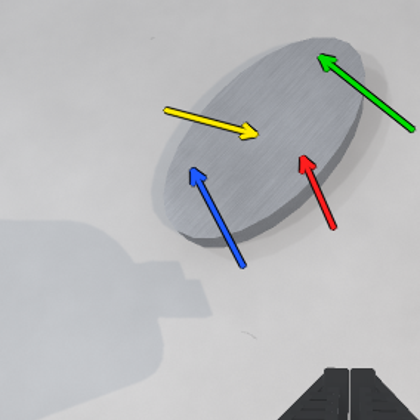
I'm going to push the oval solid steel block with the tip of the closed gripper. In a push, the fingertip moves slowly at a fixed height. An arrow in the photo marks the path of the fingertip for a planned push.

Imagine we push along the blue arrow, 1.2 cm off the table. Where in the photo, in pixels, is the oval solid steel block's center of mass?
(269, 140)

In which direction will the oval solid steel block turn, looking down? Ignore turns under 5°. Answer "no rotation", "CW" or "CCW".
CW
